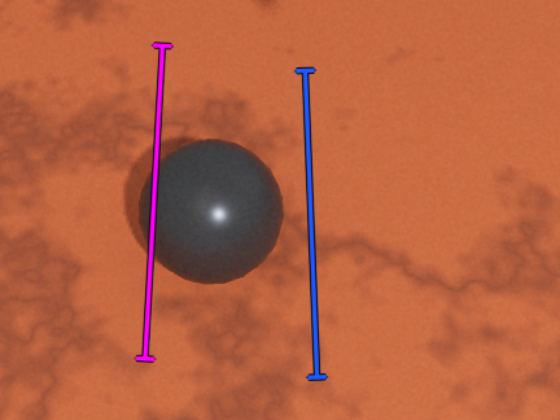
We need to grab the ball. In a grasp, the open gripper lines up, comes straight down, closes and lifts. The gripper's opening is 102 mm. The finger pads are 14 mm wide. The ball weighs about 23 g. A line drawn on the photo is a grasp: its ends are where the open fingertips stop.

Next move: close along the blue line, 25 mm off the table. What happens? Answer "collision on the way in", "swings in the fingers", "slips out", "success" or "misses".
misses
